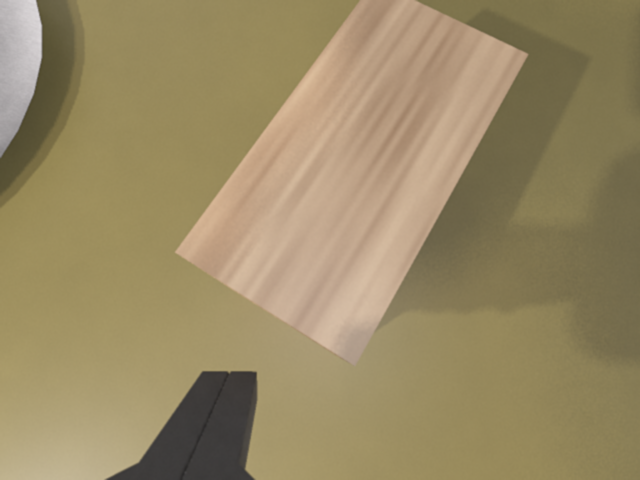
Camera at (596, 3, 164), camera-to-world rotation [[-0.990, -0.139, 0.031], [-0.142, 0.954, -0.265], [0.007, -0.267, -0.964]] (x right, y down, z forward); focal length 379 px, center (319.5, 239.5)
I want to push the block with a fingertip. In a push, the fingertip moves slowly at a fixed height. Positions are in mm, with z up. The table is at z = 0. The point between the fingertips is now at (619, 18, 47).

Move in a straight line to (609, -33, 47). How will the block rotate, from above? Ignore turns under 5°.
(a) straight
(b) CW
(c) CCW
b

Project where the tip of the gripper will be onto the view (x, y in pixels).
(292, 224)

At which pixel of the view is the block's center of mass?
(354, 193)
